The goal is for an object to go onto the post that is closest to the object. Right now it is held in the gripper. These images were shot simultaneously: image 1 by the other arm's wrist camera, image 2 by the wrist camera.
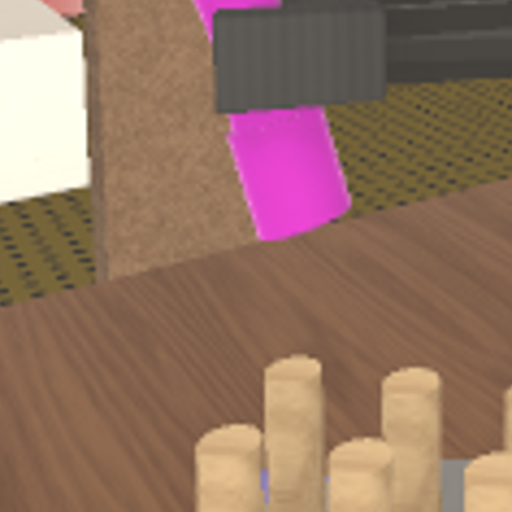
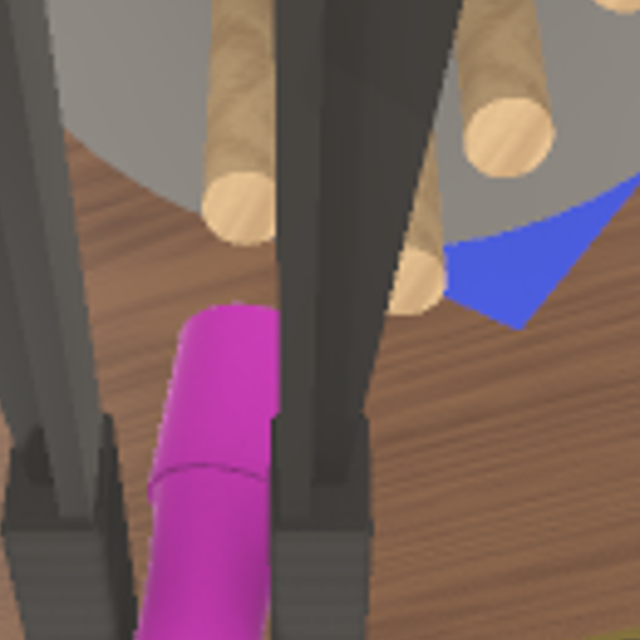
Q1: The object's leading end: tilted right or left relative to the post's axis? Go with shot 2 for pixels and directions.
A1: Right
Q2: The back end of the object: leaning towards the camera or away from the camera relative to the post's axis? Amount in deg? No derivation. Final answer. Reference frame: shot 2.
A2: 15° away
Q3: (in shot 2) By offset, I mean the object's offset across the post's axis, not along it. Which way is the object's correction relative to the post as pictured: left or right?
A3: Left
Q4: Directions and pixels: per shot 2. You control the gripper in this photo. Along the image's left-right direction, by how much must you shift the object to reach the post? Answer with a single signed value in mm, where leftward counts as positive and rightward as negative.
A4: +1.6 mm
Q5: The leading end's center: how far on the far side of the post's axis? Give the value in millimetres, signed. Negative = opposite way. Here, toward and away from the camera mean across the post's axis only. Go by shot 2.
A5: -2.9
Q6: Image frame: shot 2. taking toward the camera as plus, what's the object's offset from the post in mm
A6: +2.9 mm
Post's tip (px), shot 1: (292,371)
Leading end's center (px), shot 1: (305,221)
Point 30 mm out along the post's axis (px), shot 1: (288,205)
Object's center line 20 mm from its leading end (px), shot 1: (272,110)
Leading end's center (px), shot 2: (256,350)
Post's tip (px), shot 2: (244,208)
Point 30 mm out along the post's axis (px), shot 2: (239,387)
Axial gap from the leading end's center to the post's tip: 27.5 mm
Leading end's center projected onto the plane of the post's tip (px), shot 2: (259,187)
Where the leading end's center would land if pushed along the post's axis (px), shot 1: (309,373)
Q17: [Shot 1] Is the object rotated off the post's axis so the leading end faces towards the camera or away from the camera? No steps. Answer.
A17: Towards
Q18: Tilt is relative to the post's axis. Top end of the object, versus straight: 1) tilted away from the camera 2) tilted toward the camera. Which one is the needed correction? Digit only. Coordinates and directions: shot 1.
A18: 2
